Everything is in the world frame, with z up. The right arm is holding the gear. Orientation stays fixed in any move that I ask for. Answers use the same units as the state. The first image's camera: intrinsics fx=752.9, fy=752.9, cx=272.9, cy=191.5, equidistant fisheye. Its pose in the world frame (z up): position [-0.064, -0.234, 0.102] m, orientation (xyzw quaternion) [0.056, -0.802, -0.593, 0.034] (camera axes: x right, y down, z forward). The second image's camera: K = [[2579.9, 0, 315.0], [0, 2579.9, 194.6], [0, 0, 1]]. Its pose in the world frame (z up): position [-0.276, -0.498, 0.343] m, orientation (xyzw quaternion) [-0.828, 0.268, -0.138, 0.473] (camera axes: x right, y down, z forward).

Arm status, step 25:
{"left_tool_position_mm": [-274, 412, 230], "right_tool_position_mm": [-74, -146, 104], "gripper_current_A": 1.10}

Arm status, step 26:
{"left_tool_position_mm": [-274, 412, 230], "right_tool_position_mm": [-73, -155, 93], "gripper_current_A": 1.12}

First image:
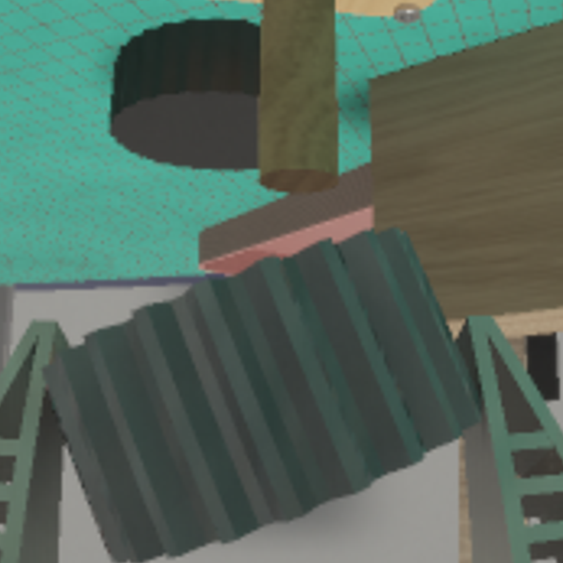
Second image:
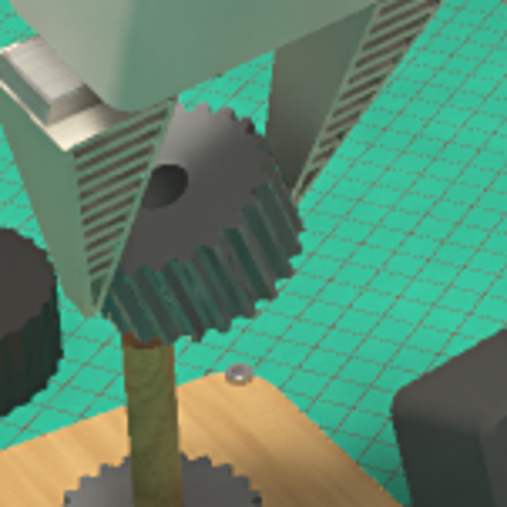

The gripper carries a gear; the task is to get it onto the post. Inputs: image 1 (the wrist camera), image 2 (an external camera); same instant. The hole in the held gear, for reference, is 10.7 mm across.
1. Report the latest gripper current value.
1.12 A

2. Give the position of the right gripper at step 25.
[-74, -146, 104]

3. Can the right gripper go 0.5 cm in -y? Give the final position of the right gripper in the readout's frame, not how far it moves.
[-73, -160, 93]
